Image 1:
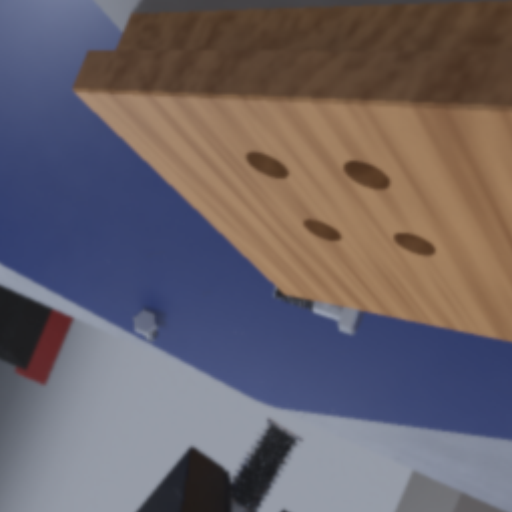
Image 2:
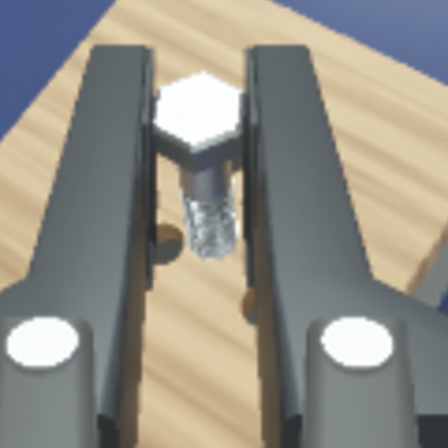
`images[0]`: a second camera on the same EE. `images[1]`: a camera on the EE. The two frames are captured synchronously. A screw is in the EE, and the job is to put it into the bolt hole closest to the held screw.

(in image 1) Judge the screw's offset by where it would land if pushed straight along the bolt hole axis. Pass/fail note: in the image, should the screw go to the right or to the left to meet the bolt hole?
To the left

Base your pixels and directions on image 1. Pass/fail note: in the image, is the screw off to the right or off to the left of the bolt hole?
Off to the right

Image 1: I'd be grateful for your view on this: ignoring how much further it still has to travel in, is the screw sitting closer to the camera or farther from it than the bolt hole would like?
closer

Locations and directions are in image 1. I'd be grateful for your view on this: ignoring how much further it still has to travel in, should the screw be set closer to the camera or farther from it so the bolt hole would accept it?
farther

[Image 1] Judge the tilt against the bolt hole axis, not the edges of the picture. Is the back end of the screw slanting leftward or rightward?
It slants leftward.

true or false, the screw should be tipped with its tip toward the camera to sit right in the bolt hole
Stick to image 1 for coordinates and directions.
false

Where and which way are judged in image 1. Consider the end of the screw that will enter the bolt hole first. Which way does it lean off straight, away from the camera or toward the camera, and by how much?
Toward the camera, 8°
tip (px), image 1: (285, 428)
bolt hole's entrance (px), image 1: (366, 175)
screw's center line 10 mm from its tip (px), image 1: (246, 491)
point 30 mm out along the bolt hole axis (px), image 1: (281, 374)
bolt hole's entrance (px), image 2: (264, 306)
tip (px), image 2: (212, 240)
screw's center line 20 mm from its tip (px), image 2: (201, 135)
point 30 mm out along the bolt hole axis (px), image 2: (237, 226)
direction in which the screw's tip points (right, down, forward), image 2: [0.07, 0.63, 0.78]
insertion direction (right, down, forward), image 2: [0.16, 0.47, 0.87]
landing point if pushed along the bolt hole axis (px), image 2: (251, 337)
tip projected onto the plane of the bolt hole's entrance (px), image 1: (395, 174)
